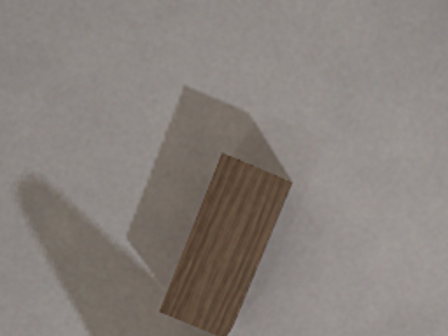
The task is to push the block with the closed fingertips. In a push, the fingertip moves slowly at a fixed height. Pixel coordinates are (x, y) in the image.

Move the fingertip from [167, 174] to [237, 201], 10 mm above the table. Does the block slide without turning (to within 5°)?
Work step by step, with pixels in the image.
In the image, it goes mostly right.
The center of mass is at [228, 244].
The push's line passes above the center of mass.
Pushing right, above the center of mass, turns it clockwise.
Answer: No.
